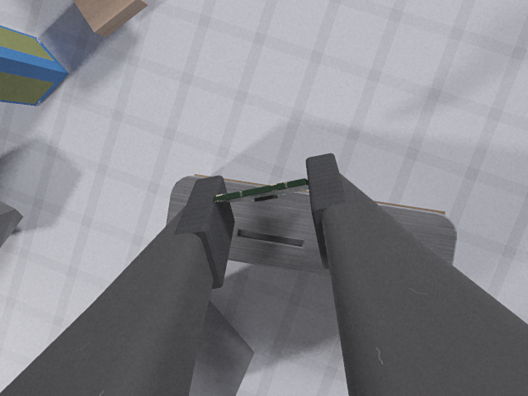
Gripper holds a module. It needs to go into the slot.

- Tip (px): (281, 192)
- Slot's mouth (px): (269, 238)
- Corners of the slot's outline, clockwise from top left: (237, 229), (303, 240), (302, 247), (237, 236)
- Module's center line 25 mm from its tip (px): (272, 191)
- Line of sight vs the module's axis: 6 degrees
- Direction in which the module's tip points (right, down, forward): [0.13, 0.01, 0.99]
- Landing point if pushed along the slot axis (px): (283, 192)

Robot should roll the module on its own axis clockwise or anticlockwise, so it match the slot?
clockwise

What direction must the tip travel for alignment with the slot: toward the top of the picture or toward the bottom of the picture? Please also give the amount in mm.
15.6 mm down

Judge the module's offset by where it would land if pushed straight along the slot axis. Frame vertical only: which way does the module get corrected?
Toward the bottom
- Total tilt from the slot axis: 0 degrees
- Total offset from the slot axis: 16.3 mm
